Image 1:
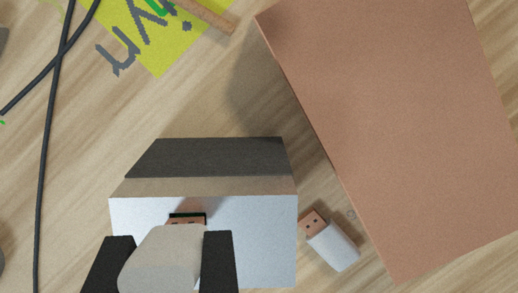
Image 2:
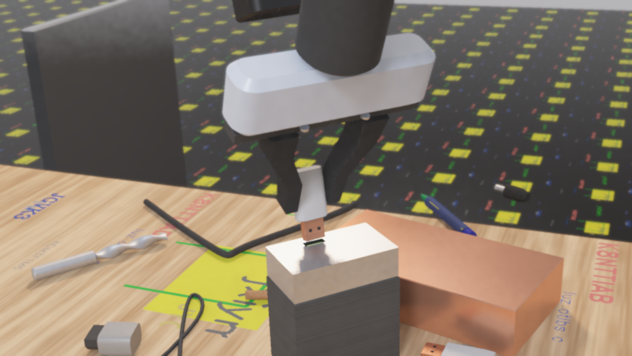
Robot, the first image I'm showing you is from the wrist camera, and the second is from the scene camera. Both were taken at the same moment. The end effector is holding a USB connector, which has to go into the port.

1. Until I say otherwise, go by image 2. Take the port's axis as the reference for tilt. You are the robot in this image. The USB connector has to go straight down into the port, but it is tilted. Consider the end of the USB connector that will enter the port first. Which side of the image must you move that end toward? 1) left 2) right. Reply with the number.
1
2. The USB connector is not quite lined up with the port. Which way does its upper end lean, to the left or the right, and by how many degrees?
To the left, 4°
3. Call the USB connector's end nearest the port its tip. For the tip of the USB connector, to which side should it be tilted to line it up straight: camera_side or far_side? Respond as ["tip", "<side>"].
["tip", "far_side"]
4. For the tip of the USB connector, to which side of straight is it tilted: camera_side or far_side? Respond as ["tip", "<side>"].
["tip", "camera_side"]
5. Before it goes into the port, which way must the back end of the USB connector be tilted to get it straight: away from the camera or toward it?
The back end must be tilted 9° toward the camera.
